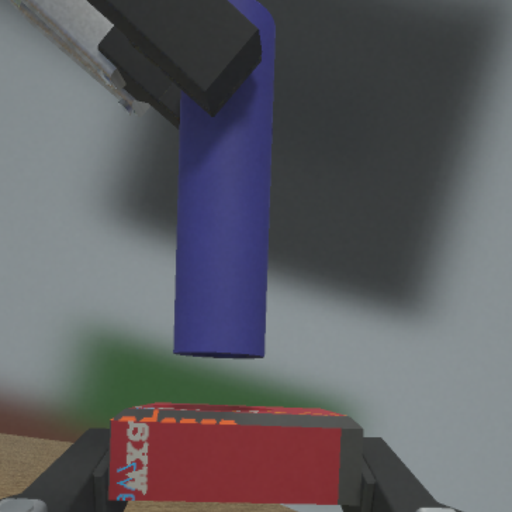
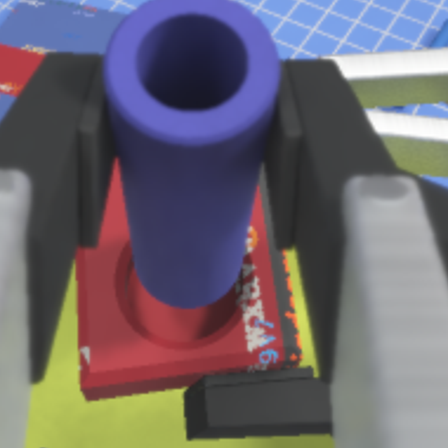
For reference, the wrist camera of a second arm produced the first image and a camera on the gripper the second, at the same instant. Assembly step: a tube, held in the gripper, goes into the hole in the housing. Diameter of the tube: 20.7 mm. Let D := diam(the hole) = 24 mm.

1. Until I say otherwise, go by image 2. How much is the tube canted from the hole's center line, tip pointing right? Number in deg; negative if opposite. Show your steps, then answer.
Tip at (188, 253)
50 mm back along its center line: (190, 145)
If it were straight, that would be at (192, 143)
The difference has a component of 1.4 px left
At about 7.14 px/mm, that's 1.4 / 7.14 = 0.2 mm
Its tail end leans asin(0.2 / 50) = 0° that way
Final answer: 0
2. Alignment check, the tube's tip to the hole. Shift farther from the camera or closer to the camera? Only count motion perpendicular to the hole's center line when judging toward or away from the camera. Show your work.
Image 2: tip at (188, 253), hole at (184, 277)
Image 1: tip at (219, 355), hole at (212, 407)
Let g be the gap along the axis, d the offset away from image 2's camera, and s the offset to the right in image 2
s ≈ 0.6 mm
In image 2 it looks 4.4 mm out along the axis: 0.27 g + 0.96 d - 0.01 s = 4.4
In image 1 it looks 11.9 mm out along the axis: 1.0 g - 0.01 d - 0.04 s = 11.9
Solving: g = 11.9 mm, d = 1.2 mm
Final answer: closer
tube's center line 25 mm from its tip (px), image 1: (222, 244)
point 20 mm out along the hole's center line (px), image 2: (185, 245)
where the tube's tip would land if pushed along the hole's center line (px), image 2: (187, 271)
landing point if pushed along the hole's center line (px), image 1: (217, 407)
